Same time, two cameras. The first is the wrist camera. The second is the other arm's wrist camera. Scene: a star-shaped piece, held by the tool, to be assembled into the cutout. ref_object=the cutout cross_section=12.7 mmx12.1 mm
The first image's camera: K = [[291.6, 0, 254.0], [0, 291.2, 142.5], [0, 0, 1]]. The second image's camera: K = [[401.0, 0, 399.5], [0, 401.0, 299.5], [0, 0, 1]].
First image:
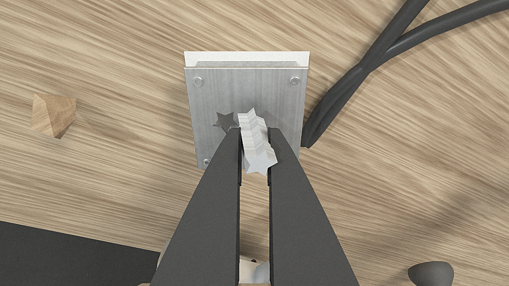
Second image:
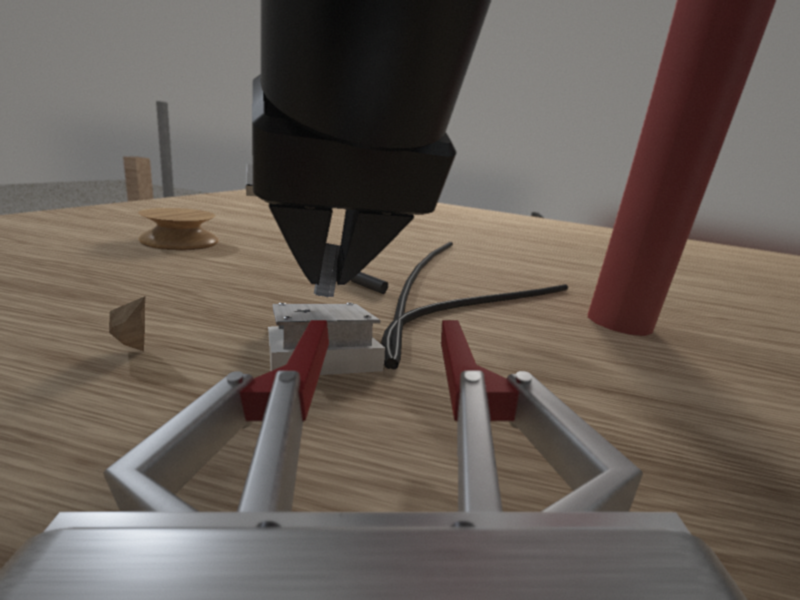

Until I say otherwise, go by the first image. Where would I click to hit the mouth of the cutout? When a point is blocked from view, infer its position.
x=225, y=122

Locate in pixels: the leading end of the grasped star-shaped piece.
x=249, y=119

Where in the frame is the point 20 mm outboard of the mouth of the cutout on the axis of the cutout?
x=221, y=147

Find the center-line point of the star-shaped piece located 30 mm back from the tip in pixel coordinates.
x=260, y=163

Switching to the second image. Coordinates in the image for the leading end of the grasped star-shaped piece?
x=323, y=295

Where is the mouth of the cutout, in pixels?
x=304, y=310

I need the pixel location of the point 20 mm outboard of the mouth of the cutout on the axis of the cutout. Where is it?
x=304, y=275

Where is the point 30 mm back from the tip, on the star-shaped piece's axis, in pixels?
x=331, y=244

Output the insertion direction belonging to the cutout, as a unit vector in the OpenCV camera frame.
[-0.05, 0.99, 0.14]

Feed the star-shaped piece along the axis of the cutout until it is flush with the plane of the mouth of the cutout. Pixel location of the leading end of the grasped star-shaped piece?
x=322, y=309

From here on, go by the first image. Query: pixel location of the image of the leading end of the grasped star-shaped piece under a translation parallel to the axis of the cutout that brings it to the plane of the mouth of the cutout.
x=249, y=111

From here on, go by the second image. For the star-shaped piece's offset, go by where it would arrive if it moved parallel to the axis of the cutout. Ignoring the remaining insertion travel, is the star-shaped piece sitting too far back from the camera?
Yes.

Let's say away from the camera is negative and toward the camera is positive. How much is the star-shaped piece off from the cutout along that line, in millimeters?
-7.3 mm

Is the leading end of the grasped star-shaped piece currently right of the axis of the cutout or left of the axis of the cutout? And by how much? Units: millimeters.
right, 10.4 mm

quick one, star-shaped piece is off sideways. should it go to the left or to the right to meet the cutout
to the left

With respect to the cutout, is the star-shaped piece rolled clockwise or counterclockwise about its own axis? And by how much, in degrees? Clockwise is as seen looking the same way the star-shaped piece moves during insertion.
counterclockwise, 19°

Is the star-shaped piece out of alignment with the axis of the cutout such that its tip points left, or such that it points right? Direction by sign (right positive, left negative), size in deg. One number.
-8

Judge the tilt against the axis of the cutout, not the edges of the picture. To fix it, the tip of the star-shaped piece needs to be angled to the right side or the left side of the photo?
It needs to be angled to the right side.
